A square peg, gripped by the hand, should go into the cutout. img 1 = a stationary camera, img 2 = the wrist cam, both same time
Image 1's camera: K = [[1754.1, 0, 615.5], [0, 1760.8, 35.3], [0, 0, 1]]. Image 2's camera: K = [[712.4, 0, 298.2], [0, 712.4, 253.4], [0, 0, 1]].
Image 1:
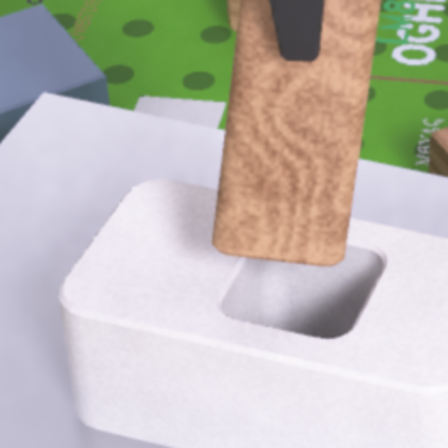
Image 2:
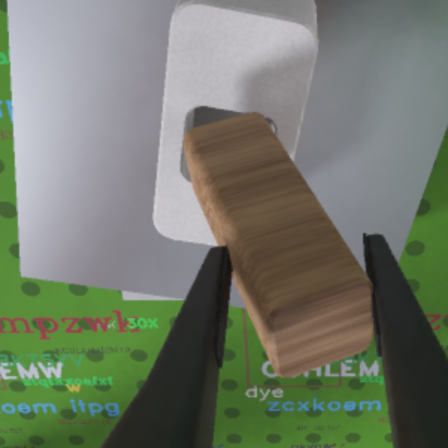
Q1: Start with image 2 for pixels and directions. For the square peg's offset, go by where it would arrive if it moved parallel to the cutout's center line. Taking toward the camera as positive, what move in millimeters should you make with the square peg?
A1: -3 mm

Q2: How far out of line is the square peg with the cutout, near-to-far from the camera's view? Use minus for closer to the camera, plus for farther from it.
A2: -3 mm

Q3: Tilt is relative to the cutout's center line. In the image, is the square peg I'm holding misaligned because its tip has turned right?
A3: No

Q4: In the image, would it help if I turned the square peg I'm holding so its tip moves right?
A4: Yes

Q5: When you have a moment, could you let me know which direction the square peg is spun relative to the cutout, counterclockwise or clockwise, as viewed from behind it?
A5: Counterclockwise

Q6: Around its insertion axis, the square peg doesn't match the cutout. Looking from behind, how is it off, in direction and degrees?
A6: Counter-clockwise by 16°
